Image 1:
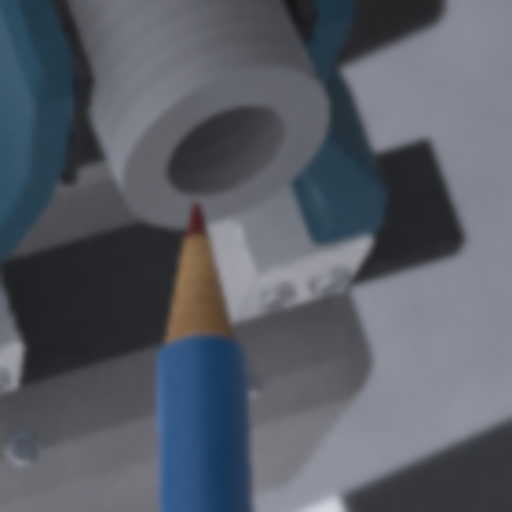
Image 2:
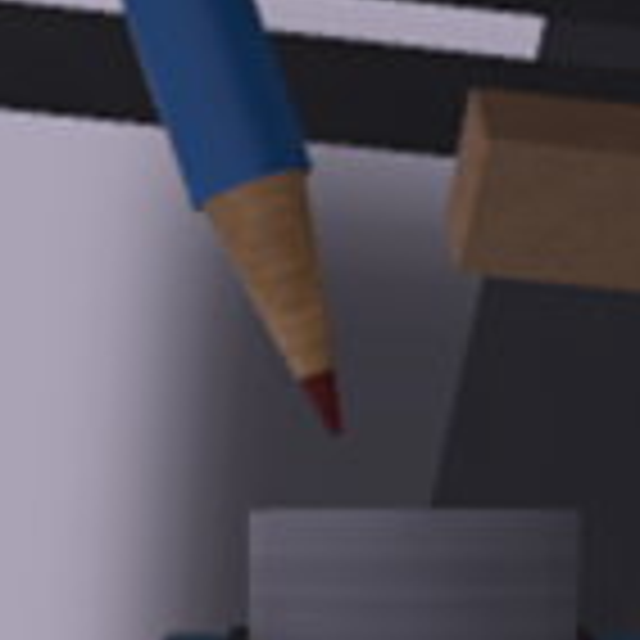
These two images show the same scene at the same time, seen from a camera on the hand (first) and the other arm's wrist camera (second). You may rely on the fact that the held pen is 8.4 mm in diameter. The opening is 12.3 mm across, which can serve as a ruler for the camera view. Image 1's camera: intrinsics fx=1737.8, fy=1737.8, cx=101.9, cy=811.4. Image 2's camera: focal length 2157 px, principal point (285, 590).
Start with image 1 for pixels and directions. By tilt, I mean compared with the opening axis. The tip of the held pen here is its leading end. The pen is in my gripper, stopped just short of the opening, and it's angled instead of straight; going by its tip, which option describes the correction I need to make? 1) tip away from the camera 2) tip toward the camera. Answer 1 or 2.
2
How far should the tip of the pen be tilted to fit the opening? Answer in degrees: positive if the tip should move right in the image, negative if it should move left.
-18°
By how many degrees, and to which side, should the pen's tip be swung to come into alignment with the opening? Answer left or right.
18 degrees, left
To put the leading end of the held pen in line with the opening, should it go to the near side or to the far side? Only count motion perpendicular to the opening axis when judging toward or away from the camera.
far side
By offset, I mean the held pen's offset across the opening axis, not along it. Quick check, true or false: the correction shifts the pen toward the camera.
False
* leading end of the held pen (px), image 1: (196, 205)
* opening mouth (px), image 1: (226, 152)
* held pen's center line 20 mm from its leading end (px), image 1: (202, 388)
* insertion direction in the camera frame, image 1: [-0.33, -0.90, 0.29]
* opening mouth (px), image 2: (412, 510)
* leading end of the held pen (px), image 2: (336, 434)
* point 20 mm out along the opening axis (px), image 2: (412, 206)
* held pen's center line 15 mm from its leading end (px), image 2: (262, 218)
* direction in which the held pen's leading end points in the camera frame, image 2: [0.32, 0.95, 0.04]
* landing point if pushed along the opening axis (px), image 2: (336, 510)
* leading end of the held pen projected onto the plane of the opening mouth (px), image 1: (178, 163)
